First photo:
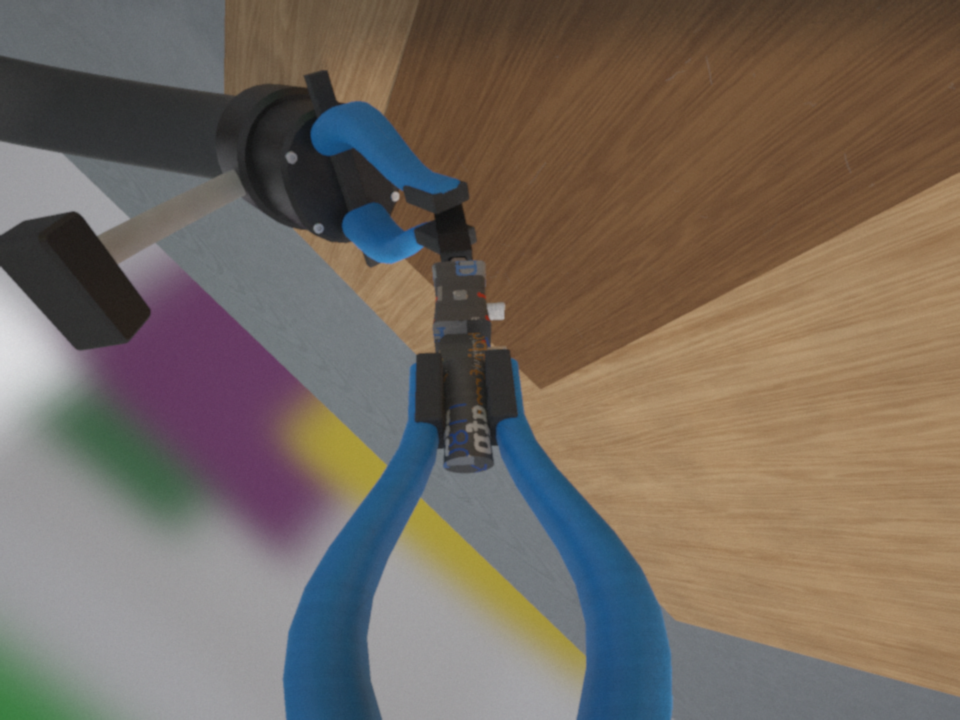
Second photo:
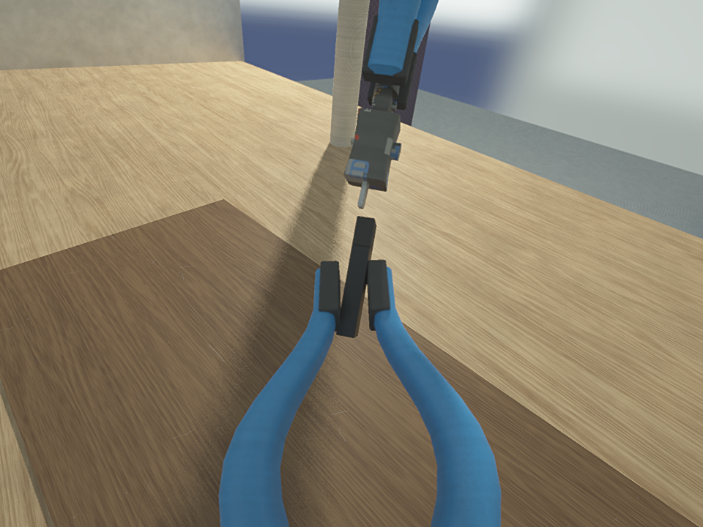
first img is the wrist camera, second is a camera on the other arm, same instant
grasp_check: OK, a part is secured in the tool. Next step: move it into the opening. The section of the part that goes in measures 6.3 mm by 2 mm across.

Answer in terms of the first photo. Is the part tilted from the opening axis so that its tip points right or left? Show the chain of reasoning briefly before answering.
Tip at [458, 259]
50 mm back along its center line: [464, 383]
If it were straight, that would be at [480, 375]
The difference has a component of 17.1 px left
At about 3.73 px/mm, that's 17.1 / 3.73 = 4.6 mm
Its tail end leans asin(4.6 / 50) = 5° that way, so its tip points right
So: right

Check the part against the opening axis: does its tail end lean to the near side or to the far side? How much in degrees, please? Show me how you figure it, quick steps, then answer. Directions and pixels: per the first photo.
If it were straight, the part would be seen about 38° from end-on
It's seen about 41° from end-on
Its tail end leans 41 - 38 = 3° to the far side, so its tip points to the near side
So: far side, 3°

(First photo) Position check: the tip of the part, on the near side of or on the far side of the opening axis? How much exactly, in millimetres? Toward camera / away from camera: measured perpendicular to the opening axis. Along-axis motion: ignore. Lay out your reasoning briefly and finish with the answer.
The first photo: tip at [458, 259], opening at [457, 260]
The second photo: tip at [360, 207], opening at [367, 220]
Let g be the gap along the axis, d the offset away from the first photo's camera, and s the offset to the right in the first photo
s ≈ 0.5 mm
In the first photo it looks 0.0 mm out along the axis: 0.61 g + 0.79 d = 0.0
In the second photo it looks 4.2 mm out along the axis: 0.97 g - 0.23 s = 4.2
Solving: g = 4.4 mm, d = -3.4 mm
So: near side, 3.4 mm
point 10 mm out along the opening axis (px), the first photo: [460, 278]
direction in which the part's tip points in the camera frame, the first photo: [-0.05, -0.80, 0.60]
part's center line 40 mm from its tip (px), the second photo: [383, 105]
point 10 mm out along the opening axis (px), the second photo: [371, 194]
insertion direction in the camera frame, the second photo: [-0.17, 0.98, -0.10]
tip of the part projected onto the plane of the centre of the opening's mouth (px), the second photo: [358, 219]
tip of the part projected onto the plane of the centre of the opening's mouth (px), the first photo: [457, 251]

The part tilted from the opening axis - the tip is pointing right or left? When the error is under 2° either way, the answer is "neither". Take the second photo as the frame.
left

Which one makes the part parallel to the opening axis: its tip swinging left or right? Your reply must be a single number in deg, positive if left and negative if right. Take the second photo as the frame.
-3
